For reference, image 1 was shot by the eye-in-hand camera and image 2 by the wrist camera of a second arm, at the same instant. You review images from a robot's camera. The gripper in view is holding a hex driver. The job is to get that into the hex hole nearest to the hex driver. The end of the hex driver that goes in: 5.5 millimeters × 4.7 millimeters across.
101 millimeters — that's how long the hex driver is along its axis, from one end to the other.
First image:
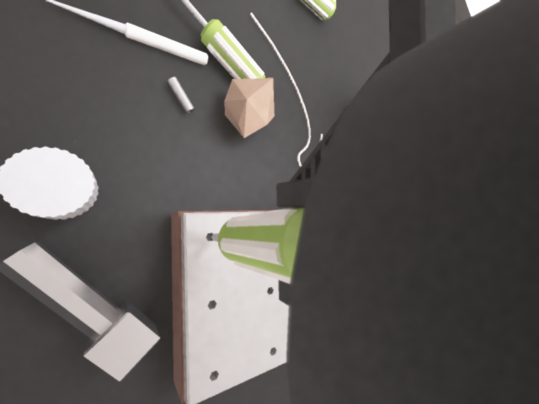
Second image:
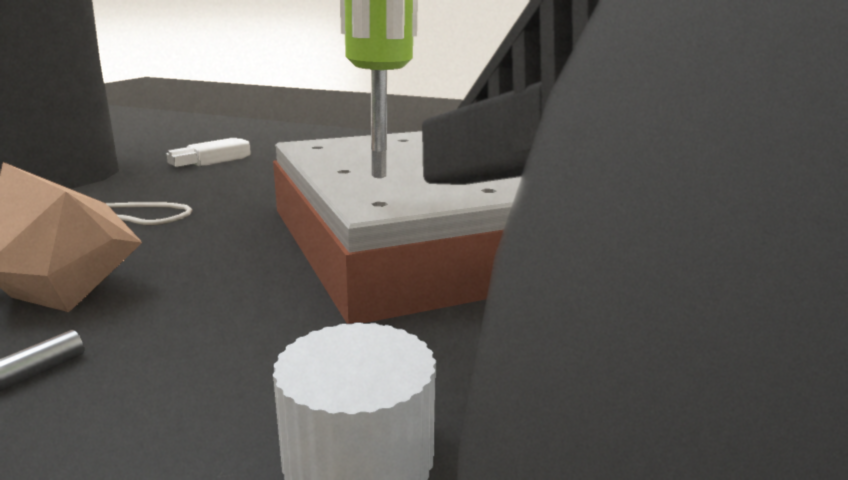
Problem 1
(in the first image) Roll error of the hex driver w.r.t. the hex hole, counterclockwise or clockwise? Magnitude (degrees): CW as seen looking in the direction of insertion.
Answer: Can't tell exactly from this view: probably between 4° clockwise and 26° counterclockwise. I'd look again from closer, or from another side.
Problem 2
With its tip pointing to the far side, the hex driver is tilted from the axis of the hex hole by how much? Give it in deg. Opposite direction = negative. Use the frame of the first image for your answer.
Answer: 2
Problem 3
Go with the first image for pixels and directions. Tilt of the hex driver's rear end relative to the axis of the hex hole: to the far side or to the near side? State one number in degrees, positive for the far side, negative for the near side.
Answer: -2
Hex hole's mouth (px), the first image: (210, 237)
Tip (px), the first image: (215, 237)
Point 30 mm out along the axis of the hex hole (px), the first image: (226, 237)
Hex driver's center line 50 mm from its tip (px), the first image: (247, 239)
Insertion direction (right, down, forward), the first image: [-0.55, 0.10, 0.83]
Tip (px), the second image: (378, 176)
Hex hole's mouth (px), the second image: (379, 204)
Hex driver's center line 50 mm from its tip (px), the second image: (379, 28)
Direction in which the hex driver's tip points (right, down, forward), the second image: [-0.03, 0.91, 0.41]
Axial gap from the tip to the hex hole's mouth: 10 mm
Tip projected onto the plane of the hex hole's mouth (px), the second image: (379, 204)
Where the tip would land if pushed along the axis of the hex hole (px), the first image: (210, 236)
